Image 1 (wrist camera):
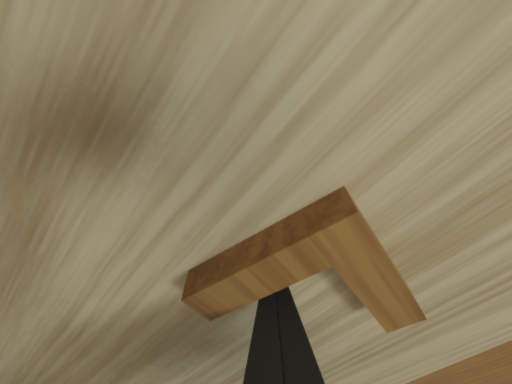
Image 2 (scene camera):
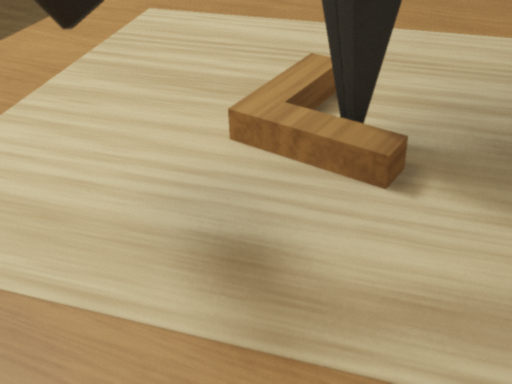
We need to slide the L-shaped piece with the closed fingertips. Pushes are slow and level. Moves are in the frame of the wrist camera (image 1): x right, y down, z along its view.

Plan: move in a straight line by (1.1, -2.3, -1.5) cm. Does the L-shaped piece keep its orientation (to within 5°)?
No

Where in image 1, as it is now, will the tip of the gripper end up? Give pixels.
(303, 245)

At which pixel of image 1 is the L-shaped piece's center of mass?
(316, 268)

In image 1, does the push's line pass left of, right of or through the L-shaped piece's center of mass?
Left of it

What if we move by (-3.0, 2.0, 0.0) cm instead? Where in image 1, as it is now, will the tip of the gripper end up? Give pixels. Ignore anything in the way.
(211, 329)

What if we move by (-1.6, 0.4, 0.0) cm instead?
(241, 295)

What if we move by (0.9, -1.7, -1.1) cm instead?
(295, 257)

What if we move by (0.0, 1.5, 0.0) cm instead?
(274, 318)

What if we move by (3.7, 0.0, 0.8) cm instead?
(345, 281)
